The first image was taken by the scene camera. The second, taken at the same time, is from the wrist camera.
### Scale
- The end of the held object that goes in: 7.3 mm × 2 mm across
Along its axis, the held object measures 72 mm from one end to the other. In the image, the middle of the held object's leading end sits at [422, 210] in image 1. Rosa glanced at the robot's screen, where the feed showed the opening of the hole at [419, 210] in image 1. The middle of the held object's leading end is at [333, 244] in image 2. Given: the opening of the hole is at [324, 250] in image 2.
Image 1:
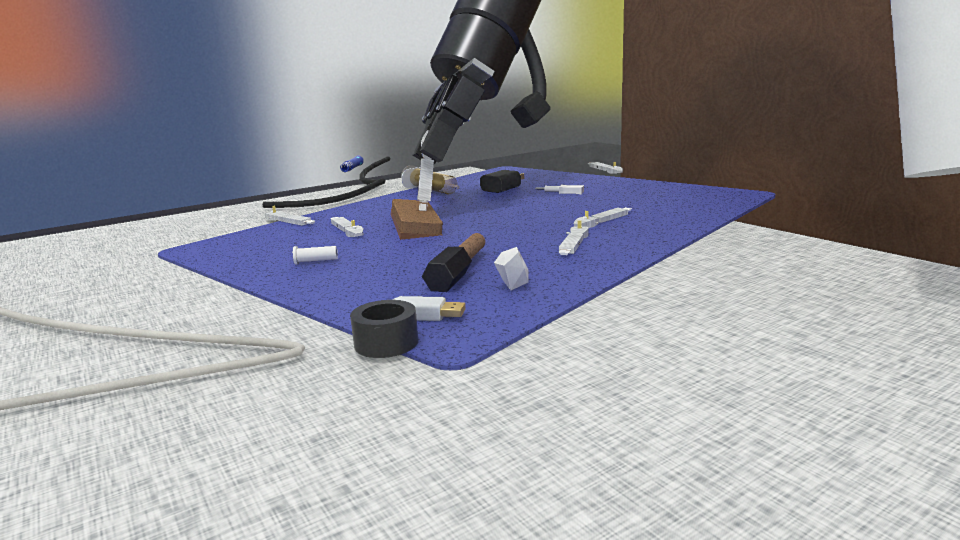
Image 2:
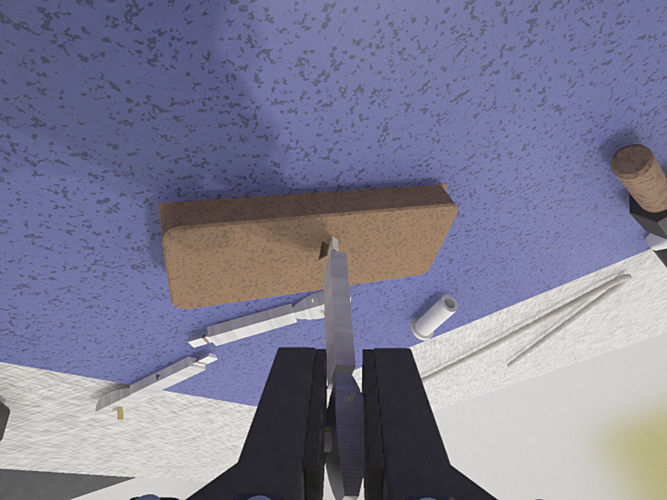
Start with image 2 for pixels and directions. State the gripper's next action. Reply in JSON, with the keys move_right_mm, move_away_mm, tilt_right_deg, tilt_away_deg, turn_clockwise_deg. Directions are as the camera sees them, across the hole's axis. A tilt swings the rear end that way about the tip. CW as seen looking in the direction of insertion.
{"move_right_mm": -3.4, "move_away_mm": 1.8, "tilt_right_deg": 13, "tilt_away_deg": 9, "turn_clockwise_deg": -2}
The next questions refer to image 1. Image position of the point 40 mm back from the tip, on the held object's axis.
[426, 166]
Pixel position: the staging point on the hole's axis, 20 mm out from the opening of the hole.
[421, 188]
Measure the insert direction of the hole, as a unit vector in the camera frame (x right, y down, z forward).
[-0.11, 0.95, 0.29]
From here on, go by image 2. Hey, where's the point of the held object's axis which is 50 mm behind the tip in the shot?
[342, 393]
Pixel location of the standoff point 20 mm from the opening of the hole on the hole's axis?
[344, 300]
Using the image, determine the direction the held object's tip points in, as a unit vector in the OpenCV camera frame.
[-0.05, -0.67, 0.74]
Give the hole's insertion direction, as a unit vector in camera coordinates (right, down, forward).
[-0.31, -0.70, 0.64]
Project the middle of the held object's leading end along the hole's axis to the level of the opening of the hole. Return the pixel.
[332, 243]
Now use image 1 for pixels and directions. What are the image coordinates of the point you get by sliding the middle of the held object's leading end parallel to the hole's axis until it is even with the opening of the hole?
[422, 211]
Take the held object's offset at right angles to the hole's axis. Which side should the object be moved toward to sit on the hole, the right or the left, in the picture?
left
